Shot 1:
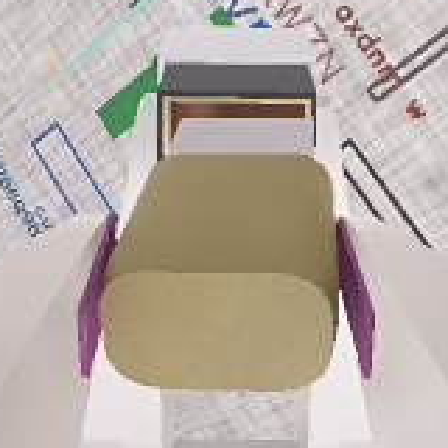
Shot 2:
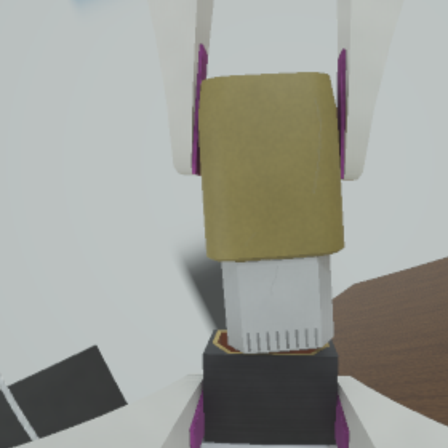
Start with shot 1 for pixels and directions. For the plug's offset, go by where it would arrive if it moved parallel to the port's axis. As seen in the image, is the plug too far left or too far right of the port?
Too far right
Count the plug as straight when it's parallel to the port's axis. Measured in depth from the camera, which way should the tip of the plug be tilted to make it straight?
Away from the camera
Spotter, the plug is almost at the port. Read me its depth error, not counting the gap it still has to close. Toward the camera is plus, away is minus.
-2 mm
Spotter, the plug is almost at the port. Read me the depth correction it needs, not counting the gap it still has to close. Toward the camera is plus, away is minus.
+2 mm
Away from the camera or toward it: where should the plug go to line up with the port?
Toward it
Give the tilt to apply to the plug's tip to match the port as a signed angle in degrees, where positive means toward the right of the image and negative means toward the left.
-4.8°
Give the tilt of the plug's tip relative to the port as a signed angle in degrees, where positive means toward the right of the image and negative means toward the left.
+4.8°
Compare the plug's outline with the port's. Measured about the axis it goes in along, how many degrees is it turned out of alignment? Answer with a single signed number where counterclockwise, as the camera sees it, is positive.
+2.8 degrees
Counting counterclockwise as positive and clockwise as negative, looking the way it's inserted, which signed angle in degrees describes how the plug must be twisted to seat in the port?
-2.8°
